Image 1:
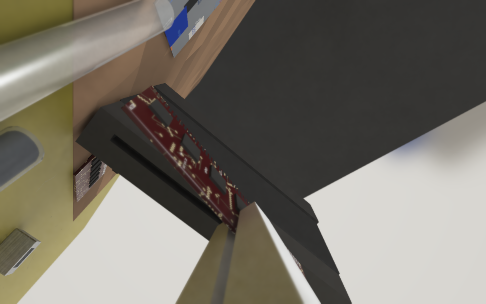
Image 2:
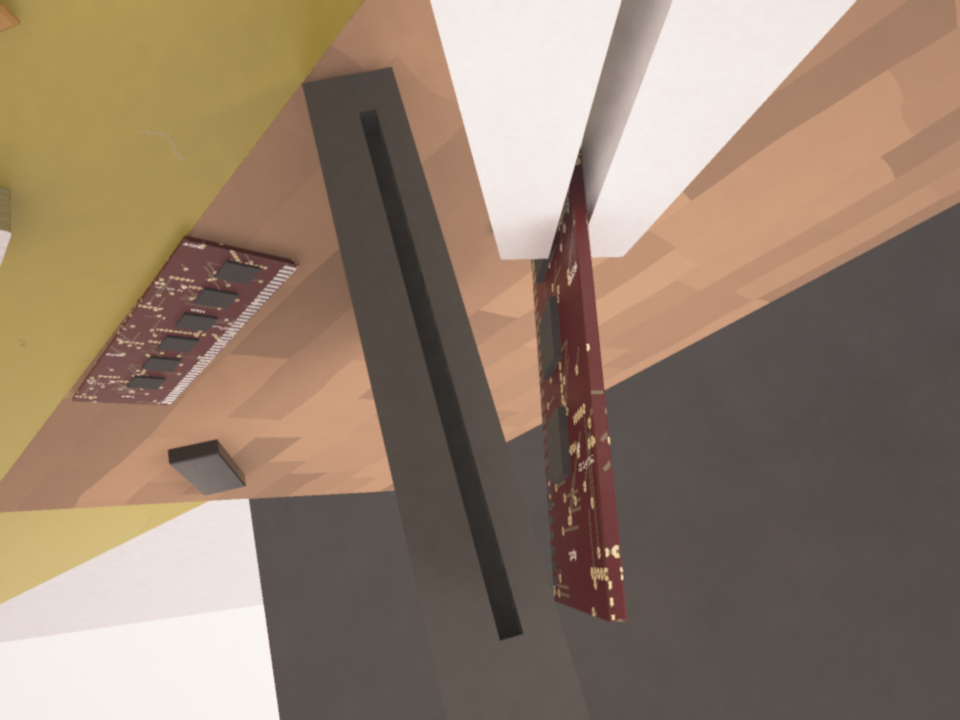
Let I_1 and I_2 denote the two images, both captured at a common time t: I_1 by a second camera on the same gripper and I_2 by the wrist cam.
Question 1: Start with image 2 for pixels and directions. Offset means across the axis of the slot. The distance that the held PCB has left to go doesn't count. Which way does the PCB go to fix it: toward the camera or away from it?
Toward the camera, 6.1 mm.
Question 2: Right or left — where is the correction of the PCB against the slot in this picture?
Left
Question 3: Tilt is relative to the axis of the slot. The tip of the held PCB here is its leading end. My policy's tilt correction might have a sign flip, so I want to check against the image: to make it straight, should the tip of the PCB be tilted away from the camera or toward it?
The tip should be tilted toward the camera.
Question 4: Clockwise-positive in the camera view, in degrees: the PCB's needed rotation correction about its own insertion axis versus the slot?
-13°
